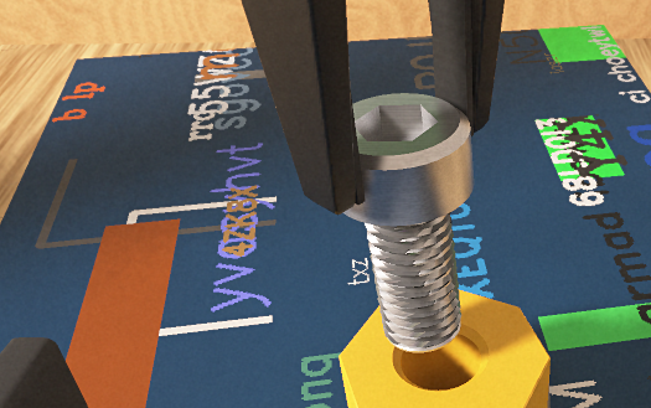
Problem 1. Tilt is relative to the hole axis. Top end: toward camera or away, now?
away
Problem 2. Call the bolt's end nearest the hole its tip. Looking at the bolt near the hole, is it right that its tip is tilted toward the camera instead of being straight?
Yes
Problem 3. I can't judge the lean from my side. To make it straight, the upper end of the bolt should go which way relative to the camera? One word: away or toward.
toward
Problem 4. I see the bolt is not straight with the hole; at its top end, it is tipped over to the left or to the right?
It is tipped to the left.
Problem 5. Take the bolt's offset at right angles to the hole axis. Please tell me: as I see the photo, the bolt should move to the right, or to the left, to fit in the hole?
To the right
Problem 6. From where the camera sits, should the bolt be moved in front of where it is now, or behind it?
in front
